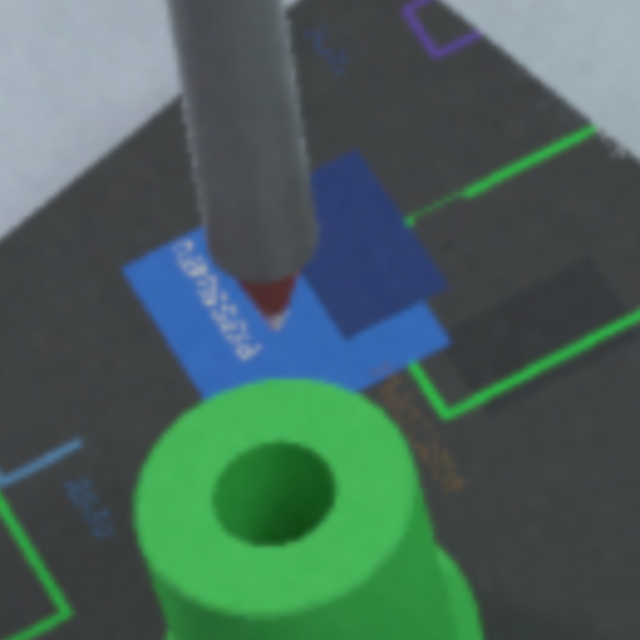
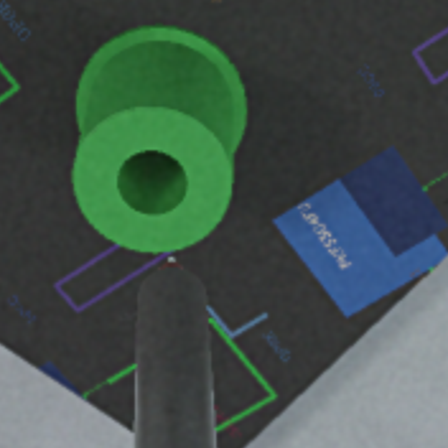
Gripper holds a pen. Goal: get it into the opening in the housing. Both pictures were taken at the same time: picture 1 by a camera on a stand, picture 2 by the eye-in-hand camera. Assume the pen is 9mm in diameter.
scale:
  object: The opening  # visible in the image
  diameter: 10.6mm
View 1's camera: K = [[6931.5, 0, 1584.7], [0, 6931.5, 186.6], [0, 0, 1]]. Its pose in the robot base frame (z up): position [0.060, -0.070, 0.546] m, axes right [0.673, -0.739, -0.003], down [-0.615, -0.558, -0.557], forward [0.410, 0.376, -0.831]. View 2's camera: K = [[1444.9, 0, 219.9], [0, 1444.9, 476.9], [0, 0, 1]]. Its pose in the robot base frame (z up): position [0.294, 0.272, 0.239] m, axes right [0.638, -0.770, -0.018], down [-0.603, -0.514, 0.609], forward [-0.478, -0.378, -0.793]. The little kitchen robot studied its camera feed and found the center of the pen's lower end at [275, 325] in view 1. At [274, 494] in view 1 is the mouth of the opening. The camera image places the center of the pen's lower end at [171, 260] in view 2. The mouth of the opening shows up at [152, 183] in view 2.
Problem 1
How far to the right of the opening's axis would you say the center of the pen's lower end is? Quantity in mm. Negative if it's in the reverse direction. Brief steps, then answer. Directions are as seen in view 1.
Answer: Leading end at [275, 325], opening at [274, 494]
Gap along the axis ≈ 25.3 mm
Pushed straight in, it lands at [323, 485]
Its miss has a component of 48.9 px to the right
Scale that way ≈ 11.93 px/mm
Offset = 48.9 / 11.93 = 4.1 mm
So: 4.1
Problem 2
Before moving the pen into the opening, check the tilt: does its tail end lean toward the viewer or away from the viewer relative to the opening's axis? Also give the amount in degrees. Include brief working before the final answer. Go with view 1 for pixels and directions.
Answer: If it were straight, the pen would be seen about 34° from end-on
It's seen about 37° from end-on
Its tail end leans 37 - 34 = 3° away from the viewer, so its leading end points toward the viewer
So: away, 3°
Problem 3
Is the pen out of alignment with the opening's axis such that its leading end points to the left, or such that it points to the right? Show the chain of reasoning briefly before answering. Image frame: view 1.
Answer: Leading end at [275, 325]
30 mm back along its center line: [240, 98]
If it were straight, that would be at [215, 120]
The difference has a component of 30.4 px to the right
At about 12.89 px/mm, that's 30.4 / 12.89 = 2.4 mm
Its tail end leans asin(2.4 / 30) = 5° that way, so its leading end points to the left
So: left
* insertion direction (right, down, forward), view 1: [0.00, 0.56, 0.83]
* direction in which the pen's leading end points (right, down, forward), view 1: [-0.05, 0.61, 0.79]
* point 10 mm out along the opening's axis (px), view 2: [148, 214]
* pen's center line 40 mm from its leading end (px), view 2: [174, 411]
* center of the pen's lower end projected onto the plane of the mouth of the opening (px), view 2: [179, 177]
